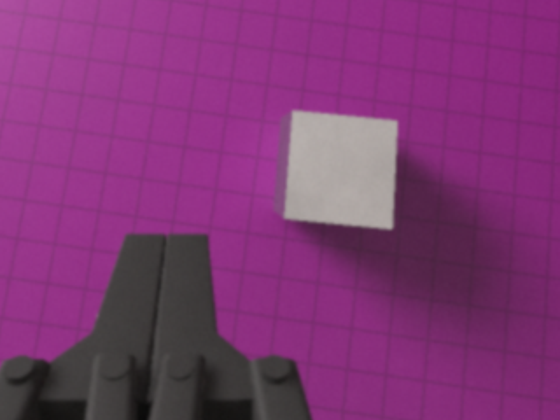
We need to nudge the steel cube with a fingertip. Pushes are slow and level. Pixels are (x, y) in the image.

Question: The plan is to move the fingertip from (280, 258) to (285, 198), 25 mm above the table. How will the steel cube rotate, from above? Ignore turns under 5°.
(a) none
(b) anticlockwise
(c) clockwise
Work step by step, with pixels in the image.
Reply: In the image, it goes mostly up.
The center of mass is at (331, 168).
The push's line passes left of the center of mass.
Pushing up, left of the center of mass, turns it clockwise.
Answer: c
